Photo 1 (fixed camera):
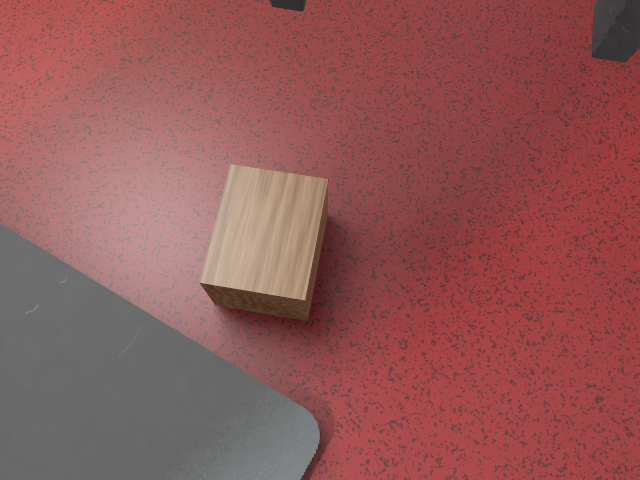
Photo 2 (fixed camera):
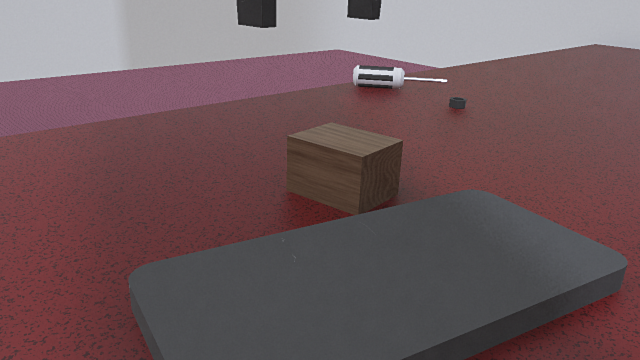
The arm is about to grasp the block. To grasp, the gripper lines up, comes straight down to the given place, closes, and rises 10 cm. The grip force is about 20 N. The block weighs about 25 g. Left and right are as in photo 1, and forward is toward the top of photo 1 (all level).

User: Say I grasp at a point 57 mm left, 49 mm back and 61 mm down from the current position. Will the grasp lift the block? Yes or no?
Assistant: Yes
